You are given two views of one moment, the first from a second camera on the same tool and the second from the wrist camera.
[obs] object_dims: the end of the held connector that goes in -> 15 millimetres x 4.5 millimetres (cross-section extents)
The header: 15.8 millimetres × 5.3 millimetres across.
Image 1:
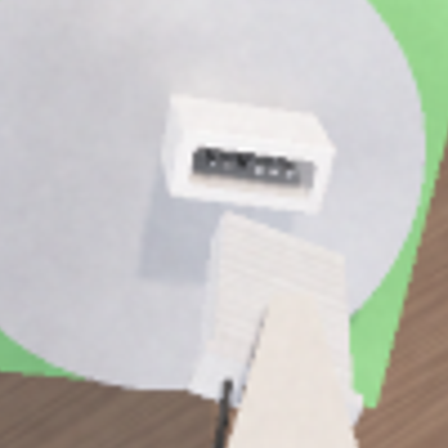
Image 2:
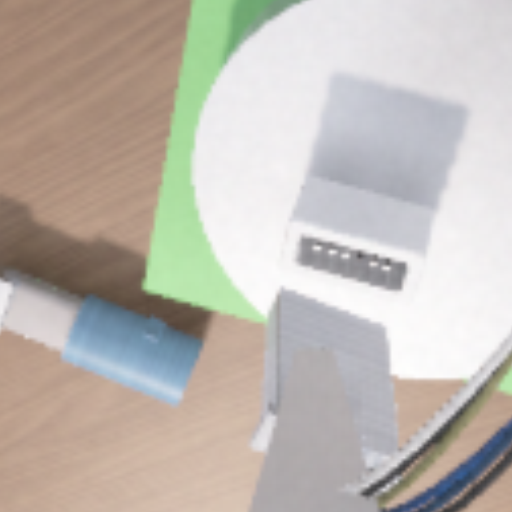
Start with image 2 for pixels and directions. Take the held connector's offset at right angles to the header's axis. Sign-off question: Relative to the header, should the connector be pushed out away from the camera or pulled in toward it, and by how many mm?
Out away from the camera, 2.3 mm
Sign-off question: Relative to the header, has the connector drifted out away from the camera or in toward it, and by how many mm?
In toward the camera, 2.3 mm
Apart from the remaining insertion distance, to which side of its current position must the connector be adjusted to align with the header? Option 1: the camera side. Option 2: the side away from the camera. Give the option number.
2
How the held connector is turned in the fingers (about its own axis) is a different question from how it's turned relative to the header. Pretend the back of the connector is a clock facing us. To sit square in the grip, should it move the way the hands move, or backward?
It should move backward, 24°.
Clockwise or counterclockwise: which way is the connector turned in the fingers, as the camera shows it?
clockwise
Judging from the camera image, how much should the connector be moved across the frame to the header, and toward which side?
0.9 mm toward the right
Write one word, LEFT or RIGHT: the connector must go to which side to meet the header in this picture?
RIGHT
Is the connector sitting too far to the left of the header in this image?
Yes
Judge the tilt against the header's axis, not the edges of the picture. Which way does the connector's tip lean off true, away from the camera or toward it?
Away
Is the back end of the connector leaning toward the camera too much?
Yes
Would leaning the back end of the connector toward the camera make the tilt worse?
Yes
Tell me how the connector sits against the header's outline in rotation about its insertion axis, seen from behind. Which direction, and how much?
Clockwise, 11 degrees
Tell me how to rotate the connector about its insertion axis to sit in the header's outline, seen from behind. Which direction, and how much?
Counterclockwise, 11 degrees
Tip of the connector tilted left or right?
Left
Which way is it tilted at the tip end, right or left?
left
